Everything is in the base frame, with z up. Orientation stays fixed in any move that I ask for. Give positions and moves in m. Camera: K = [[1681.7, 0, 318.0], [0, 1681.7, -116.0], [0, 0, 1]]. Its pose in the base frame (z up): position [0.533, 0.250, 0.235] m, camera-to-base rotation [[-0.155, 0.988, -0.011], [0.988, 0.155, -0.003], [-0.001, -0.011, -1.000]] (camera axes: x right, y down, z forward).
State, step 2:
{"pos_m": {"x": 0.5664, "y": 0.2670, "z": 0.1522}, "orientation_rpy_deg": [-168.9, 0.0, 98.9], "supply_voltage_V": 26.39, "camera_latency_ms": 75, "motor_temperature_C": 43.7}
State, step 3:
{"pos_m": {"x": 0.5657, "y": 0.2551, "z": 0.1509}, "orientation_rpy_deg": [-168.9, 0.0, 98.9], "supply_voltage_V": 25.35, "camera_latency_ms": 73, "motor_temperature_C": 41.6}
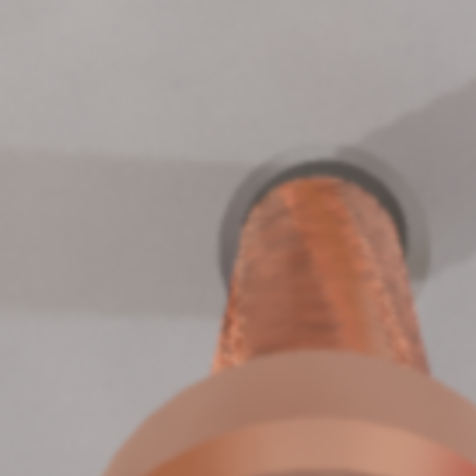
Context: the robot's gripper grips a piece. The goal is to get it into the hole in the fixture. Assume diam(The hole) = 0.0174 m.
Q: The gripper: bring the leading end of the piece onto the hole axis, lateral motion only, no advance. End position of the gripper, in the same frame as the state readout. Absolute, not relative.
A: {"x": 0.5659, "y": 0.2556, "z": 0.1509}
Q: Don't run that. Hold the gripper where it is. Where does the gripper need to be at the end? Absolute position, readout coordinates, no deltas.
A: {"x": 0.5657, "y": 0.2551, "z": 0.1509}
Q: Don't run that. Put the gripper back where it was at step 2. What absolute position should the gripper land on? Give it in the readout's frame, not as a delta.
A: {"x": 0.5664, "y": 0.2670, "z": 0.1522}
